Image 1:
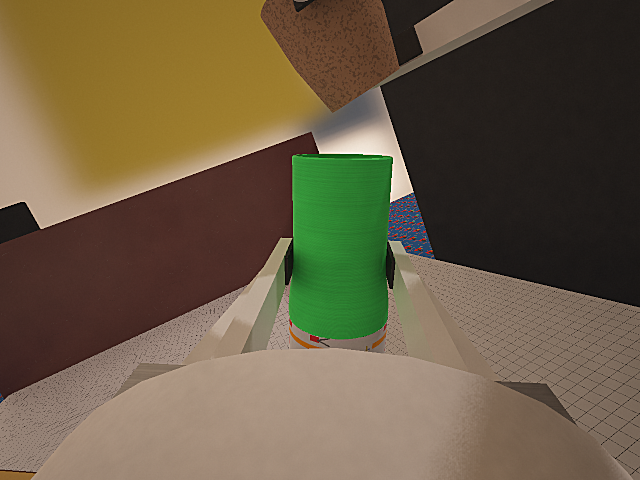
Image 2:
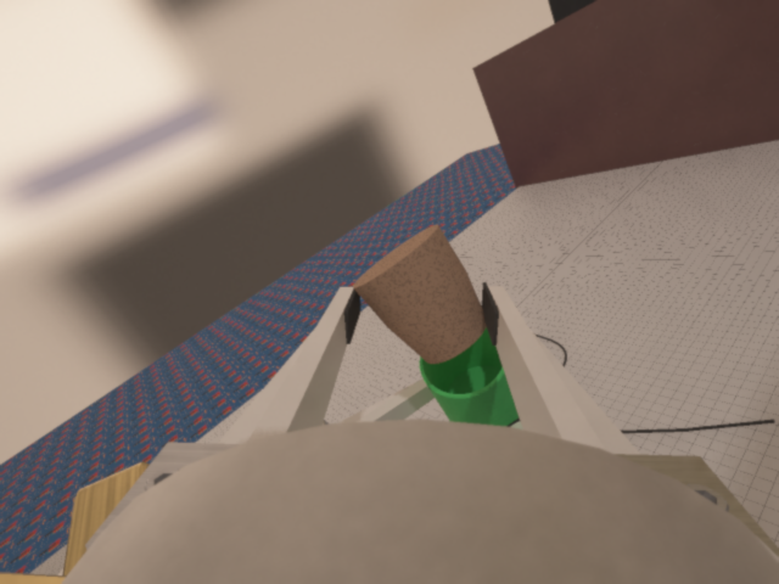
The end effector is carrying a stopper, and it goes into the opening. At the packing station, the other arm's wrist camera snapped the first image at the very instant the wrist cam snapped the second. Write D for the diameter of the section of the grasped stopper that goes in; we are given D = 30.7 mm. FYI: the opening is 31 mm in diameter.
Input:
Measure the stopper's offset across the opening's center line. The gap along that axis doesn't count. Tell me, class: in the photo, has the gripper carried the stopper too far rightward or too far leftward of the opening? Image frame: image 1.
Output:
It has carried it too far rightward.

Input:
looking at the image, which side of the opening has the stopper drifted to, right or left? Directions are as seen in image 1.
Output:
right

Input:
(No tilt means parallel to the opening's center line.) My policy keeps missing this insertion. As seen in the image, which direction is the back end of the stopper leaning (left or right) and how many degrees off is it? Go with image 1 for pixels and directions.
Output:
Left, 32.2 degrees

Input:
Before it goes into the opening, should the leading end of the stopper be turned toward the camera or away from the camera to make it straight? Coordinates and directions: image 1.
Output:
toward

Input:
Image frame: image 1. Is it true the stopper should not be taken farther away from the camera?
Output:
No

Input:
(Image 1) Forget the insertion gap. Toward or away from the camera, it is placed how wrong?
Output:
Too much toward the camera
